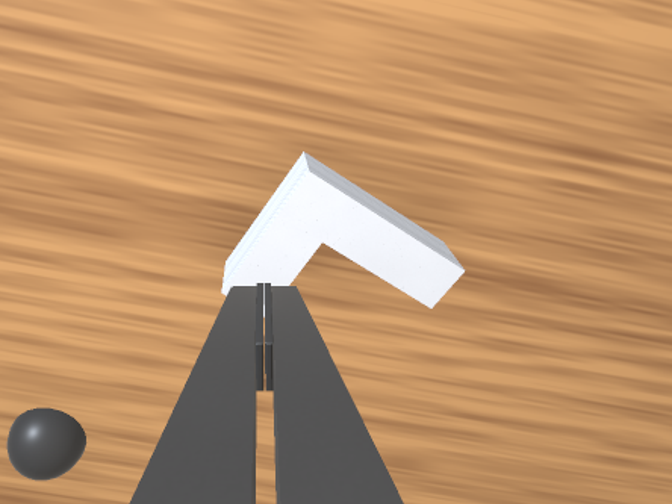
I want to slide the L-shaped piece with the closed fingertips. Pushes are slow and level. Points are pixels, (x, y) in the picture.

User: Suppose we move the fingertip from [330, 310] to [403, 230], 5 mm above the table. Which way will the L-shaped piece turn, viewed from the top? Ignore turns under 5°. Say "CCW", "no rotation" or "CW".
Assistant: CCW
